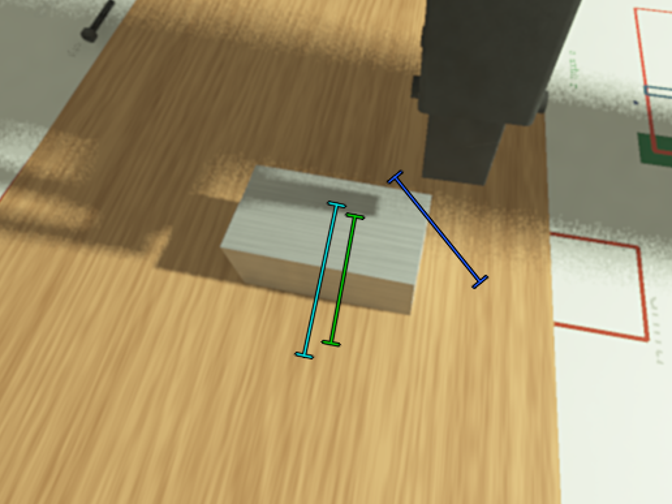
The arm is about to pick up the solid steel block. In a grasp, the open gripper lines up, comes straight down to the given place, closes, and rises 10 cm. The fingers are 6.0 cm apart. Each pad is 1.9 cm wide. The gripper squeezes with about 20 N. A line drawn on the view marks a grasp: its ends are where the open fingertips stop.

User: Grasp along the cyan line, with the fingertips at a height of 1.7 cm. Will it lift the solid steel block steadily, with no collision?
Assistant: No.
